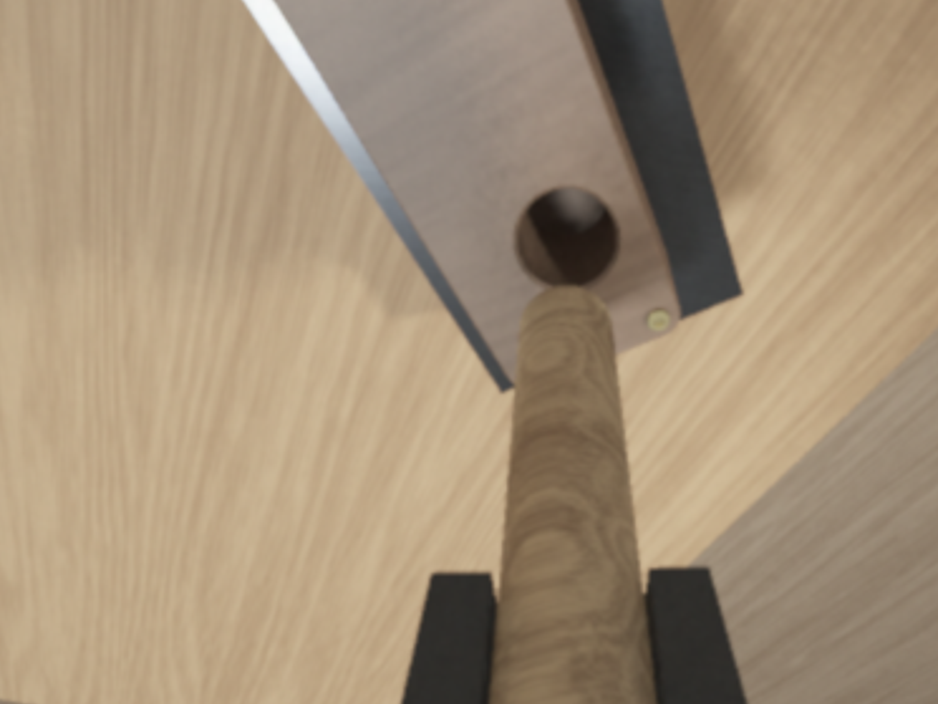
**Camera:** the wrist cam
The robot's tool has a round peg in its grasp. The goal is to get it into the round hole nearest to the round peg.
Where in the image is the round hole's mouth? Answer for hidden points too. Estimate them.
[567, 242]
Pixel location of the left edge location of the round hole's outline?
[517, 244]
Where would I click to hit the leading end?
[566, 331]
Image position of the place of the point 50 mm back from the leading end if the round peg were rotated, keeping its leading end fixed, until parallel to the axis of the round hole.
[569, 498]
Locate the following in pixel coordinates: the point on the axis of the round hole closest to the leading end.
[568, 289]
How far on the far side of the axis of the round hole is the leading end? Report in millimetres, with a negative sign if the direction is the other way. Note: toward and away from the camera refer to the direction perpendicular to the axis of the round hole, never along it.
9.2
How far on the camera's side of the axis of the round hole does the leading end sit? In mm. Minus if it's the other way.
-9.2
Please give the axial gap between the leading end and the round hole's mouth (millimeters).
20.9 mm
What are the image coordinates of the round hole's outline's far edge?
[568, 290]
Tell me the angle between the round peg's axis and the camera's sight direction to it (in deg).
29 degrees
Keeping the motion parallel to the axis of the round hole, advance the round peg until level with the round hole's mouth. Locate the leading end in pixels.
[564, 282]
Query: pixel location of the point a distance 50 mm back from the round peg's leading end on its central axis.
[568, 489]
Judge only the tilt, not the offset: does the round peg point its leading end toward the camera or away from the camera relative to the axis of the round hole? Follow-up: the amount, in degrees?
Away, 2 degrees
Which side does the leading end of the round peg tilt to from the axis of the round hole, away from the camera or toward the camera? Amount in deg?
Away, 2 degrees
